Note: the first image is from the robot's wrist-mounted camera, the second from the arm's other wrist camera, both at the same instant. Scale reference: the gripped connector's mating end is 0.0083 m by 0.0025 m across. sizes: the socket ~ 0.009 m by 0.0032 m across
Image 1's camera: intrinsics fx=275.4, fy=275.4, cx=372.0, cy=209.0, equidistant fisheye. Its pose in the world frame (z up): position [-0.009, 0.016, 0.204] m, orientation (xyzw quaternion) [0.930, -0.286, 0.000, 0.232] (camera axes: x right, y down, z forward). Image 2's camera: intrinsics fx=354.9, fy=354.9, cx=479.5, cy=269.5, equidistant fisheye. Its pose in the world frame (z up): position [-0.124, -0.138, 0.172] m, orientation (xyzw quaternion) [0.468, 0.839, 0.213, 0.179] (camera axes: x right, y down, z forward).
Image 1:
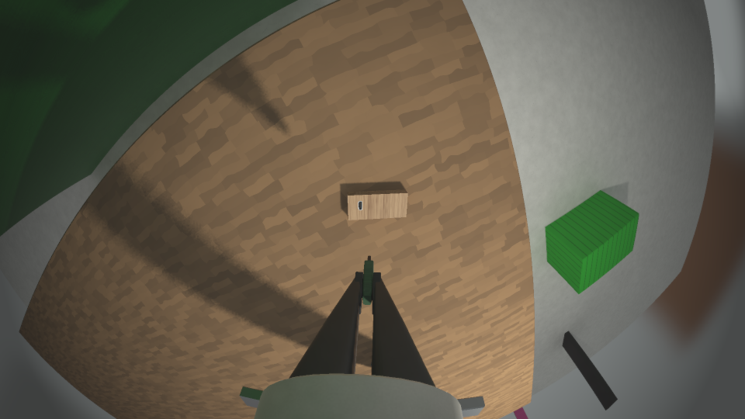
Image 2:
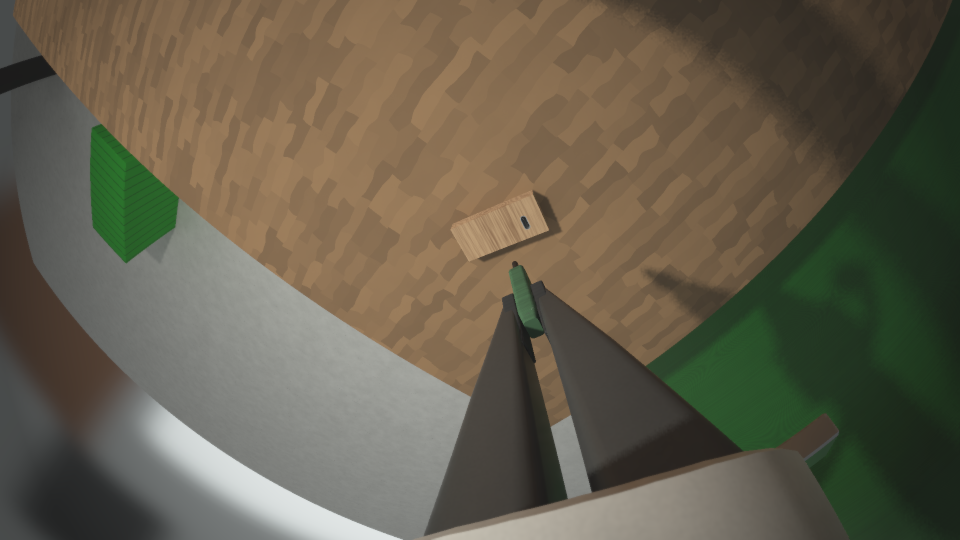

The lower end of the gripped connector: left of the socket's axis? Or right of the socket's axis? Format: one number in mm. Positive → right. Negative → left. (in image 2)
-4.1

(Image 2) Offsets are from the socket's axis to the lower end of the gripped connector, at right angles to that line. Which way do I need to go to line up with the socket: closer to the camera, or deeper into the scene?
Deeper into the scene.

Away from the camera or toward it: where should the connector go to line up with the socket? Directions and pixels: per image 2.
Away from it

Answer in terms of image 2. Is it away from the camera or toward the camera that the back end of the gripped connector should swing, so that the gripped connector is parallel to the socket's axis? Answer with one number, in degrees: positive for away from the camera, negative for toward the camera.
3

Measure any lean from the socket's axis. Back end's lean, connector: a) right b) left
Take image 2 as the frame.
a
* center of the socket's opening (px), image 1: [360, 205]
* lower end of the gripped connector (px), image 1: [369, 259]
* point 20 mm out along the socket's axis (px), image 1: [362, 215]
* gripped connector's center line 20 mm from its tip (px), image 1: [368, 277]
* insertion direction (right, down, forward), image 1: [-0.13, -0.43, 0.89]
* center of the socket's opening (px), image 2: [525, 222]
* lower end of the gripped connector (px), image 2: [517, 268]
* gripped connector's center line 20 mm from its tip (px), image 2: [524, 293]
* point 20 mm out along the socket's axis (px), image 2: [525, 237]
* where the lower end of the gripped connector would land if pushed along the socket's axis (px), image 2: [518, 207]
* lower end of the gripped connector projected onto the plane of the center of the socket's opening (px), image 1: [360, 216]

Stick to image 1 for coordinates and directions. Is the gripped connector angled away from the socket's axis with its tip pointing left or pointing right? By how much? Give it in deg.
9 degrees right
